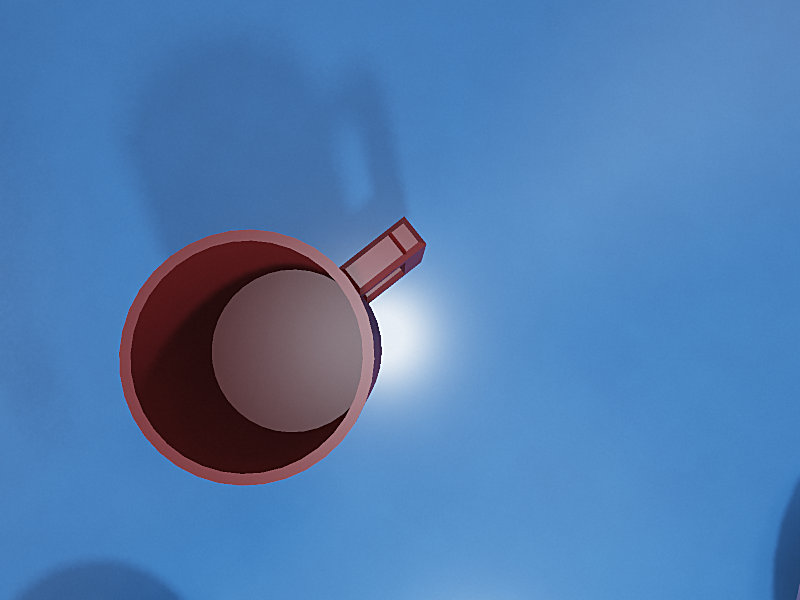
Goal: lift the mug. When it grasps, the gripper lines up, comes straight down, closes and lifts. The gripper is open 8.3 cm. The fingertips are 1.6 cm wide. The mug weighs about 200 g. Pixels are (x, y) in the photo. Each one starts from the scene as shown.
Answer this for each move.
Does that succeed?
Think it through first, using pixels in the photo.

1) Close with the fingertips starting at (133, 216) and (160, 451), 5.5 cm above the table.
Way in: clear.
The fingers overlap it by 2.5 cm from their tips.
They only catch its edge, so the first finger pushes it aside.
Answer: No.

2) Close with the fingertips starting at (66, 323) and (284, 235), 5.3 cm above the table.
Way in: a finger hits the mug at (278, 244).
Answer: No.

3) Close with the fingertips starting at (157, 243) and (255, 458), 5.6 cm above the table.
Way in: a finger hits the mug at (264, 483).
Answer: No.

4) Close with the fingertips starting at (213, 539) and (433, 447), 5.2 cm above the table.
Way in: clear.
Between the pads: nothing. They close 0.6 cm to the side of it.
Answer: No.

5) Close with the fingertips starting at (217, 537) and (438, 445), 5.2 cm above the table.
Way in: clear.
Between the pads: nothing. They close 0.6 cm to the side of it.
Answer: No.
